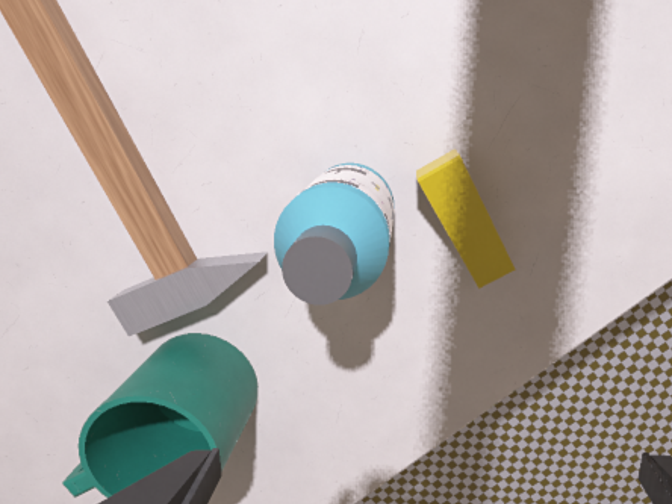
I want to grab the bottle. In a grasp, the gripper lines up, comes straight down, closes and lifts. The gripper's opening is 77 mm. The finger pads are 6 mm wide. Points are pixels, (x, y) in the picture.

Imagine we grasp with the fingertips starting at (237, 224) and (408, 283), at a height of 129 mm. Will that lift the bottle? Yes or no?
Yes
